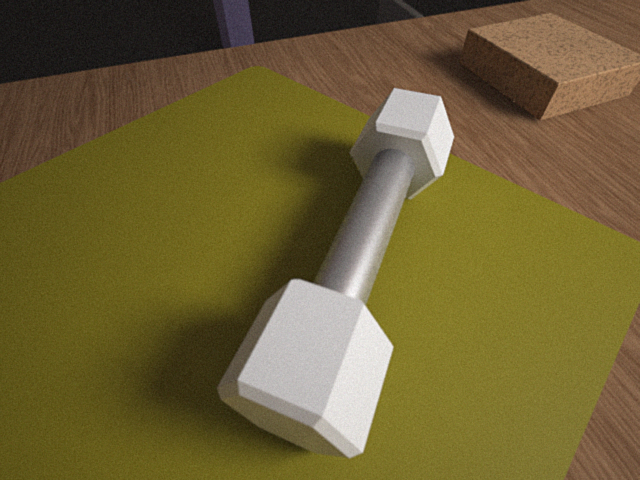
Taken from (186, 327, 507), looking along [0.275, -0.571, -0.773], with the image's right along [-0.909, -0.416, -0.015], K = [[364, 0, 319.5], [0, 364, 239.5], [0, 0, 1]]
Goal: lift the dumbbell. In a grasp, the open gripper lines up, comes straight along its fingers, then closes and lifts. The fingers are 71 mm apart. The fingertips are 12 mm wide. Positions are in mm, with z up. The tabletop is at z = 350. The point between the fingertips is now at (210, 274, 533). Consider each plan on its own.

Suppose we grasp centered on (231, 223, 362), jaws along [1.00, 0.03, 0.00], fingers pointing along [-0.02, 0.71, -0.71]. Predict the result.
It's held firmly, and lifts cleanly.

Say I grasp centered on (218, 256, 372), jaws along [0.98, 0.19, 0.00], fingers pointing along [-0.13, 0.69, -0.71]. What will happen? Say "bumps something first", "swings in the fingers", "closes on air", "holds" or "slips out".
swings in the fingers

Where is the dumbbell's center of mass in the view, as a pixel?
(366, 229)

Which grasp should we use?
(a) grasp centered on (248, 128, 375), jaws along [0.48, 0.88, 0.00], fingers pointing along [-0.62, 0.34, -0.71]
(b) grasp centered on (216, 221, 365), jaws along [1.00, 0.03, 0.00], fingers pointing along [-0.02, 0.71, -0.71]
(b)

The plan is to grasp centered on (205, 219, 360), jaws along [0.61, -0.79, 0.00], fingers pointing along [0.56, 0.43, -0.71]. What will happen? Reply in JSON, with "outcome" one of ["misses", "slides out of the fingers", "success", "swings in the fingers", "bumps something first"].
{"outcome": "bumps something first"}

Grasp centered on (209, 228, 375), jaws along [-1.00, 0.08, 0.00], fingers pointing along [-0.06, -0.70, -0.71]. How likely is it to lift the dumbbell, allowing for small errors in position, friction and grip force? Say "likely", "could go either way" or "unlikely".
could go either way
